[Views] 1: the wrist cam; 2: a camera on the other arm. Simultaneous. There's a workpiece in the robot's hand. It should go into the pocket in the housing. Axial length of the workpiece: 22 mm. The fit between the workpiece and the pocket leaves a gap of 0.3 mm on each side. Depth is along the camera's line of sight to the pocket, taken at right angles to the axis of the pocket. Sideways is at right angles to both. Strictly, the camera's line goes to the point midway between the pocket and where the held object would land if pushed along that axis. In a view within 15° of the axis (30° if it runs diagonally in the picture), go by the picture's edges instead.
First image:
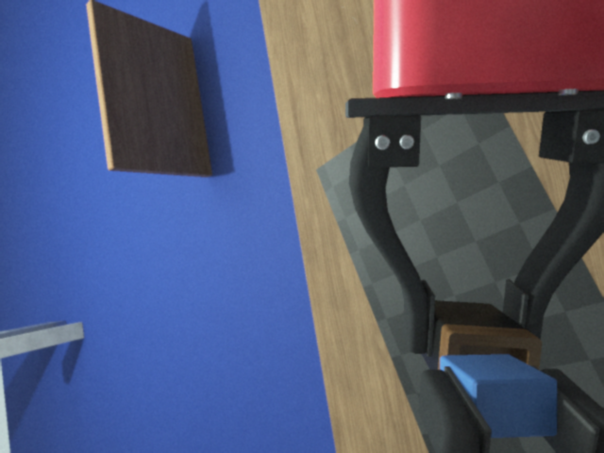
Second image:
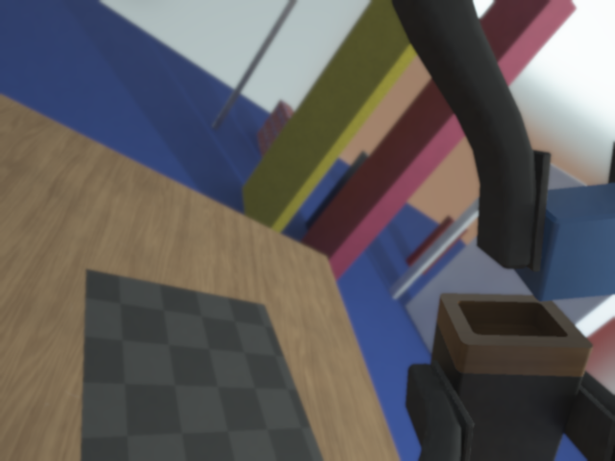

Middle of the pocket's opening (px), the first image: [492, 368]
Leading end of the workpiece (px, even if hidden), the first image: [474, 378]
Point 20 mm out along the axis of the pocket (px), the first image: [520, 399]
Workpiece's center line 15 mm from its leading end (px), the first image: [501, 397]
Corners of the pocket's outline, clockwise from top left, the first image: [460, 344], [529, 349], [524, 392], [456, 387]
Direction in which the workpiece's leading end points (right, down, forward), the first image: [-0.06, 0.02, 1.00]
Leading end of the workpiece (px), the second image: [569, 279]
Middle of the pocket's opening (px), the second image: [509, 317]
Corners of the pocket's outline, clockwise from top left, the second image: [456, 300], [540, 302], [570, 337], [474, 334]
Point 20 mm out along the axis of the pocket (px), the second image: [524, 250]
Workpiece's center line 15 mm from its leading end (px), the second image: [583, 227]
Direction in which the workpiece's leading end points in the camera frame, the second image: [0.11, 0.86, 0.50]
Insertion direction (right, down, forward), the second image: [0.00, 0.92, 0.39]
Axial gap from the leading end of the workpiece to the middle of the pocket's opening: 13.2 mm
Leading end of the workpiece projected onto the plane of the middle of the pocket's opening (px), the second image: [556, 324]
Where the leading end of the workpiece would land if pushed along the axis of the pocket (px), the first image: [460, 359]
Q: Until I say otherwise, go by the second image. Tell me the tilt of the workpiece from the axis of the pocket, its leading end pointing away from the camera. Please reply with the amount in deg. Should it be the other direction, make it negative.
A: 9
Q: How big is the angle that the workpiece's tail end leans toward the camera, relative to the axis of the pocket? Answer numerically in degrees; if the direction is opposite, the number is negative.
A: 9
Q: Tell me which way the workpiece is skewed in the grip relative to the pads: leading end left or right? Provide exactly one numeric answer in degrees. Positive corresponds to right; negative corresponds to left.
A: 3
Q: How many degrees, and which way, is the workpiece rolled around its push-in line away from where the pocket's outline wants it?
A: 3° counterclockwise.
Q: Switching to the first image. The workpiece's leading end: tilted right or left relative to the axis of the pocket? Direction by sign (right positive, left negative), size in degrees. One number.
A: -9
